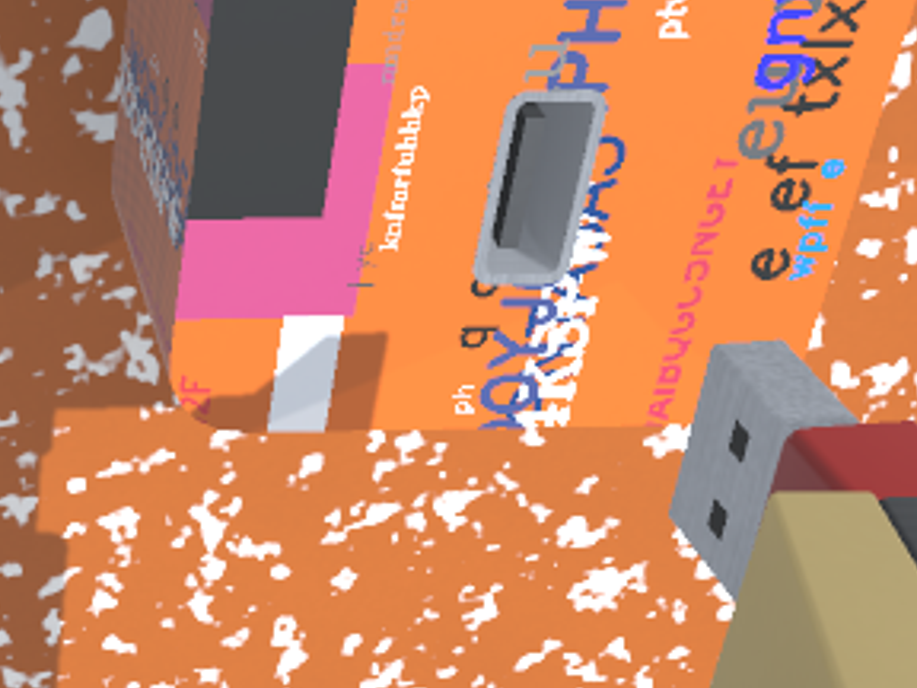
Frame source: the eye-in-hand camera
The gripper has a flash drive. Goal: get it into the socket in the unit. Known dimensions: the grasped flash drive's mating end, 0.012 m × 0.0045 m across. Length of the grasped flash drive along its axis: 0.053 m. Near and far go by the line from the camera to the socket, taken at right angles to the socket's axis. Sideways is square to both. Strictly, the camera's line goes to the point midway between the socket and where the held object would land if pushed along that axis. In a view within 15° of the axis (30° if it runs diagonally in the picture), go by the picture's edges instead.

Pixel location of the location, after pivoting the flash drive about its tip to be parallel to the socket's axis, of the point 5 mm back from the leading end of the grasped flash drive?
(752, 474)
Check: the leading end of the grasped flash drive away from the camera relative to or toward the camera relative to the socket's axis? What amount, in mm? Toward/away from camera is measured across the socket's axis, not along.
5 mm away
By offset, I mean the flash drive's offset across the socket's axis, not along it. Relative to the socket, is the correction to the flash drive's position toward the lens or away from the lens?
Toward the lens
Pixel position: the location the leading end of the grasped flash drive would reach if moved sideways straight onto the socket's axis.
(661, 390)
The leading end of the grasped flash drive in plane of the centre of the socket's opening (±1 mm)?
no
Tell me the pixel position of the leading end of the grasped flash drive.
(723, 428)
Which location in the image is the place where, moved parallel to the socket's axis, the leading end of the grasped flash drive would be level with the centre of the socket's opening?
(593, 225)
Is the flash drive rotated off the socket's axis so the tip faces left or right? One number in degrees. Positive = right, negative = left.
-5
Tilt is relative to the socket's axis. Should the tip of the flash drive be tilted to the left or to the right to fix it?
The tip should be tilted to the right.
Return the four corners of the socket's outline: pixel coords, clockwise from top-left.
(518, 101), (596, 100), (556, 273), (482, 274)
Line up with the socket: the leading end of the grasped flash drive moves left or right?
left
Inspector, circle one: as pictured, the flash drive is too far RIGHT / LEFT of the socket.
Right
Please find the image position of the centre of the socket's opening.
(538, 189)
